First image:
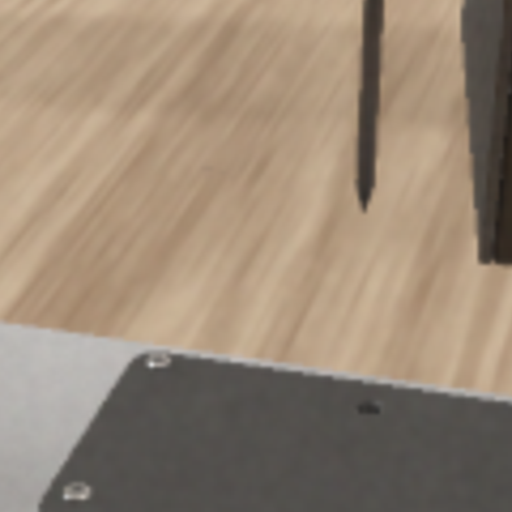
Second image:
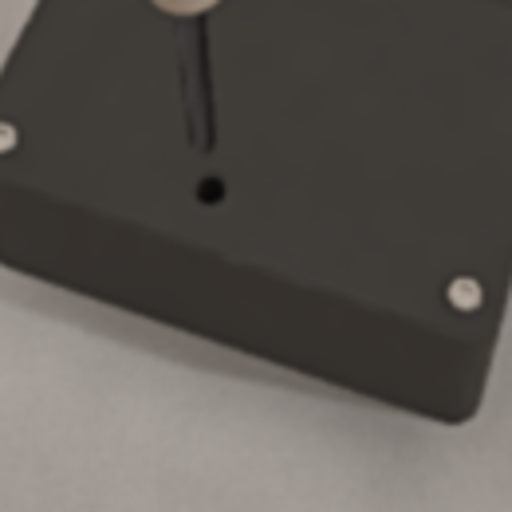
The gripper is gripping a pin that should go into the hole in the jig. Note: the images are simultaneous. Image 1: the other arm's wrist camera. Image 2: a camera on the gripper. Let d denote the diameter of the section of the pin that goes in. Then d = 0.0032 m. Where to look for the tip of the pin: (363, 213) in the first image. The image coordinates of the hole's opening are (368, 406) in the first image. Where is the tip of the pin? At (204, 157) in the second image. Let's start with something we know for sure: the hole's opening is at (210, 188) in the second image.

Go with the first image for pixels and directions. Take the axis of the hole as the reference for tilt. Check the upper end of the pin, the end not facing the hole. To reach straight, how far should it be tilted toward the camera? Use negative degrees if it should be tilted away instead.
3°
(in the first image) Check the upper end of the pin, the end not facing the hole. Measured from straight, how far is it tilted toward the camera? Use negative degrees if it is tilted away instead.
-3°
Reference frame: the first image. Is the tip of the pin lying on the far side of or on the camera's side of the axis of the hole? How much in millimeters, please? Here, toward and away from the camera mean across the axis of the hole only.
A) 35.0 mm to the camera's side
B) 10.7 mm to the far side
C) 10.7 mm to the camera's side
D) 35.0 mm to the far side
B
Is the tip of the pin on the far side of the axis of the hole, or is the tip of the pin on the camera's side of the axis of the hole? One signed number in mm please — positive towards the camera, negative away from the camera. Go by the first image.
-10.7
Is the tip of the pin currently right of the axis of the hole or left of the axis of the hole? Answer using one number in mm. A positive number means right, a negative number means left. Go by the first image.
-2.3
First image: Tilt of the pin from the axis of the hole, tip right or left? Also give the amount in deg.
0°
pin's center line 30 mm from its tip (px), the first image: (372, 34)
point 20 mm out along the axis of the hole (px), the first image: (373, 296)
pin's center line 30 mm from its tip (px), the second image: (191, 32)
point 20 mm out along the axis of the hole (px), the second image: (205, 114)
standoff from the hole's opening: 29.5 mm
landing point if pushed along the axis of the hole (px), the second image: (212, 265)
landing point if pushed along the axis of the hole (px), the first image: (355, 373)
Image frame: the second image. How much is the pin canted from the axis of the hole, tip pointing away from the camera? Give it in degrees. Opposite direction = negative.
3
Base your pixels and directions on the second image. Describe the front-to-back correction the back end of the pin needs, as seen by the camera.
Leaning away from the camera
